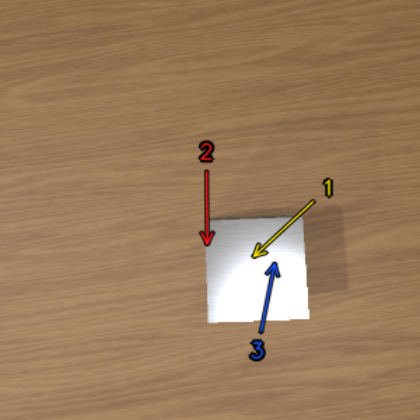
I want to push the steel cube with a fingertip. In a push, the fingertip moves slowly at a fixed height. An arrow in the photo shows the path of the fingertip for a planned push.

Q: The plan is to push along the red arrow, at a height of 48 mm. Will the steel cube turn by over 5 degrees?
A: Yes
